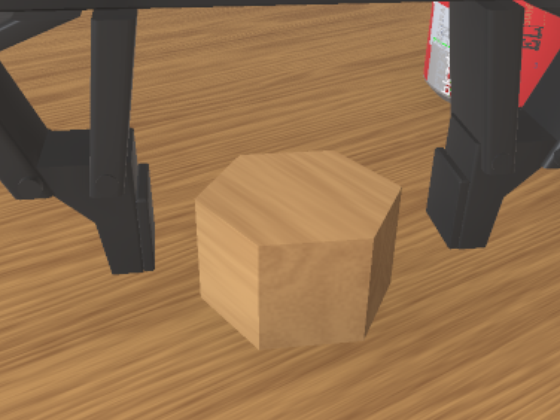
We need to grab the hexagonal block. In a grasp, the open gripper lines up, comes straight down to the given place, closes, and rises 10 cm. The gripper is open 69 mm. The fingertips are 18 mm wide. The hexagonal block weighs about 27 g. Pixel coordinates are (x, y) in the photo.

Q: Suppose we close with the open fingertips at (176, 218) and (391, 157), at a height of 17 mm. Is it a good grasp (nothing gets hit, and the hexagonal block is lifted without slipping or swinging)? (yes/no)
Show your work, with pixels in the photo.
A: Way in: clear.
The fingers overlap it by 12 mm from their tips.
They meet a corner or a slope.
That's too steep for friction to hold.
Answer: no
